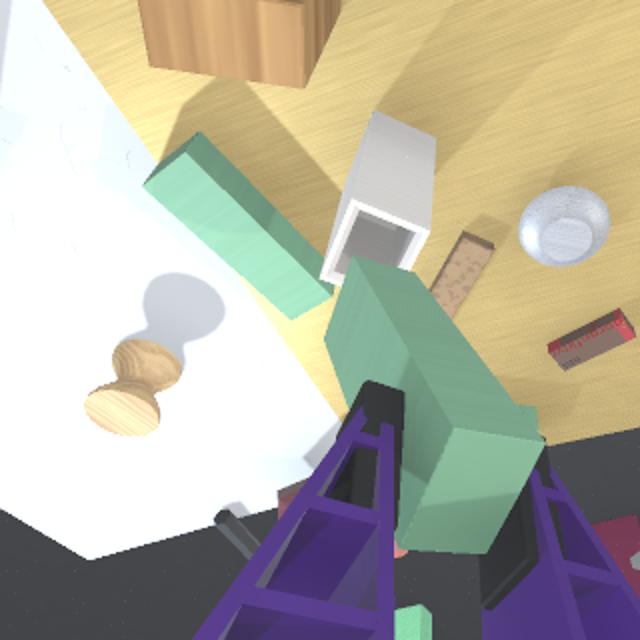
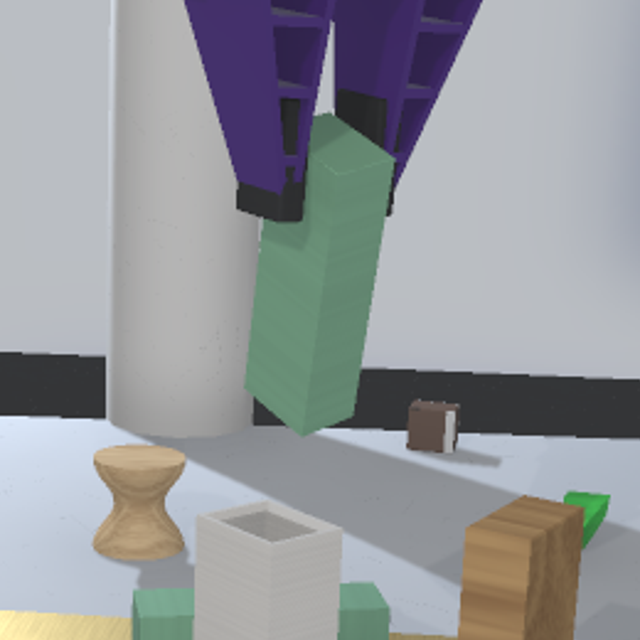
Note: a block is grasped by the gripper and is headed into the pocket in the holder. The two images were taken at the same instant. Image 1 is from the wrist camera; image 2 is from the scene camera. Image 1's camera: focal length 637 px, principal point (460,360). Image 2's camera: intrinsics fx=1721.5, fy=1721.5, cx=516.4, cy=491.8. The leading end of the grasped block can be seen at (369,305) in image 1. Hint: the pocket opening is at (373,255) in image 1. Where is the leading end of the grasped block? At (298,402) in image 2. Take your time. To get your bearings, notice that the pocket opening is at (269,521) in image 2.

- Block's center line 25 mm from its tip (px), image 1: (391,347)
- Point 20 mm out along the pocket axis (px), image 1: (366,293)
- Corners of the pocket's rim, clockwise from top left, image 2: (214,515), (265,504), (325,527), (273,539)
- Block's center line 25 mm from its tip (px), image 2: (308,327)
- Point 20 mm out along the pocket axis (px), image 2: (272,453)
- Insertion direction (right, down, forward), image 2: [-0.08, 0.96, 0.29]
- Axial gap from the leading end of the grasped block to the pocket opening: 3.64 cm
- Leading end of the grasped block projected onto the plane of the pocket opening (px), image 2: (293,529)
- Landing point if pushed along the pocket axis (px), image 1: (381,232)
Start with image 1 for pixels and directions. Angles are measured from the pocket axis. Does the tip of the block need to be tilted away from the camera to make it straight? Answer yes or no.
no
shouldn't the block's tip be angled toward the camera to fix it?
yes
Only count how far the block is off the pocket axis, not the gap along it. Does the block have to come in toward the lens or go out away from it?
out
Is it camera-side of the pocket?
Yes.
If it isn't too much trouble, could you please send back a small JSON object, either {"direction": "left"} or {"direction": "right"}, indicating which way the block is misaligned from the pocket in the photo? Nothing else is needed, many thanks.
{"direction": "right"}
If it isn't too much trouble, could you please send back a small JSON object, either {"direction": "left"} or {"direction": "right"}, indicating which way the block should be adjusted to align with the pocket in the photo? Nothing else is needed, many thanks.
{"direction": "left"}
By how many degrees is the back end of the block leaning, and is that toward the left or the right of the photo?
16.0°, toward the right.
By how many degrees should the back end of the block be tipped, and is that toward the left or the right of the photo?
16.0°, toward the left.
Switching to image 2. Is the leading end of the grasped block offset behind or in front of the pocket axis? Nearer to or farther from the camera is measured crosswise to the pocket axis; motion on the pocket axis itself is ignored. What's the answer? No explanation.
In front
